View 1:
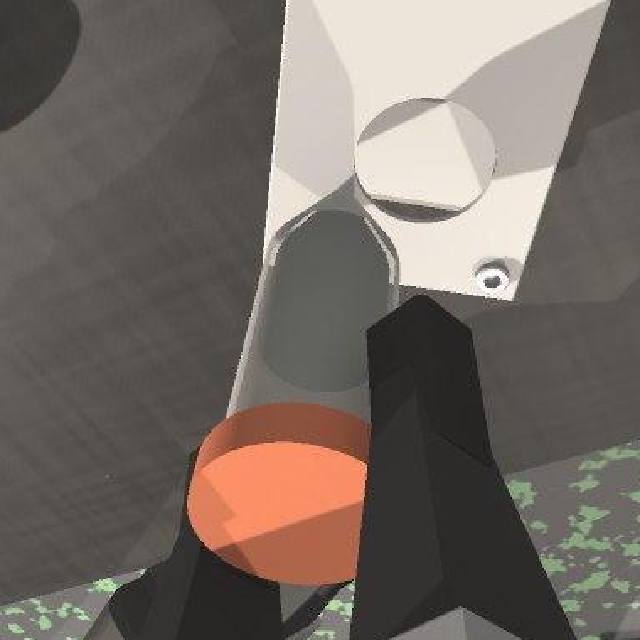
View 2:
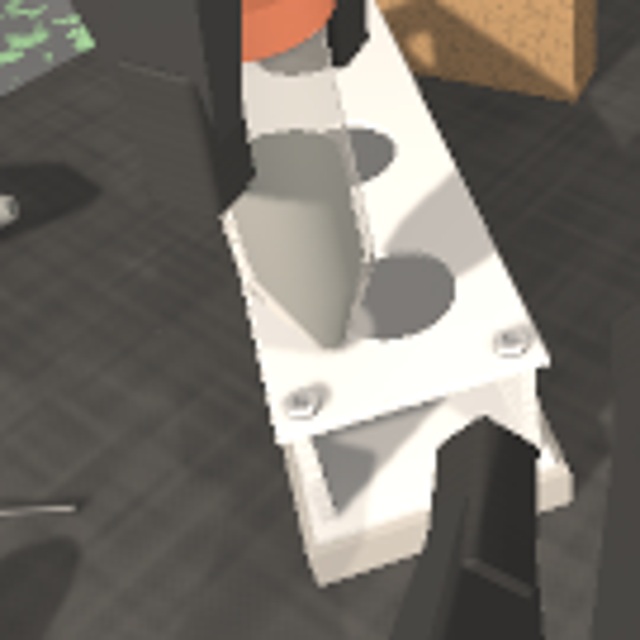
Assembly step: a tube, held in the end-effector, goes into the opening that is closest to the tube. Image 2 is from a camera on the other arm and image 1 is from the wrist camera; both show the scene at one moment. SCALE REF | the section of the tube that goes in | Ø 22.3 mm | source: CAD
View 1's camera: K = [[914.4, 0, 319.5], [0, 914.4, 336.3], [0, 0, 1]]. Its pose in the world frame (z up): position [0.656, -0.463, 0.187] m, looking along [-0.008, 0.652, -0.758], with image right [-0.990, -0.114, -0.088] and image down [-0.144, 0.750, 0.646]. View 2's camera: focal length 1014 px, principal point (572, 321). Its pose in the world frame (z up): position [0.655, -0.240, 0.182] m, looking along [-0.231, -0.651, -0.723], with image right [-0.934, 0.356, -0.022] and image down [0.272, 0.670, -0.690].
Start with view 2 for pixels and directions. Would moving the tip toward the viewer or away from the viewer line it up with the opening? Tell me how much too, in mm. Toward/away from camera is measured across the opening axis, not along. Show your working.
View 2: tip at (333, 342), opening at (392, 293)
View 1: tip at (341, 203), opening at (424, 163)
Let g be the gap along the axis, d the offset away from view 2's camera, and s the offset to the right in view 2
s ≈ -12.8 mm
In view 2 it looks -6.7 mm out along the axis: 0.73 g + 0.69 d + 0.03 s = -6.7
In view 1 it looks 6.8 mm out along the axis: 0.49 g - 0.84 d + 0.21 s = 6.8
Solving: g = 1.3 mm, d = -10.5 mm
Answer: 10.5 mm away
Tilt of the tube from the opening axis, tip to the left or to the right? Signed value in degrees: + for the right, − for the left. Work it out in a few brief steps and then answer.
Tip at (333, 342)
50 mm back along its center line: (265, 111)
If it were straight, that would be at (267, 112)
The difference has a component of 2.6 px to the left
At about 6.95 px/mm, that's 2.6 / 6.95 = 0.4 mm
Its tail end leans asin(0.4 / 50) = 0° that way
Answer: 0
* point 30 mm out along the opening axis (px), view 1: (424, 263)
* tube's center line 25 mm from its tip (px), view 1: (329, 285)
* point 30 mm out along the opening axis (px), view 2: (365, 168)
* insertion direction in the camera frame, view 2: [0.02, 0.69, 0.72]
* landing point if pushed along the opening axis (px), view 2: (334, 347)
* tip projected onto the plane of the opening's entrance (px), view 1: (342, 199)
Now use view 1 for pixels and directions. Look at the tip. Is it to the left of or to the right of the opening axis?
left
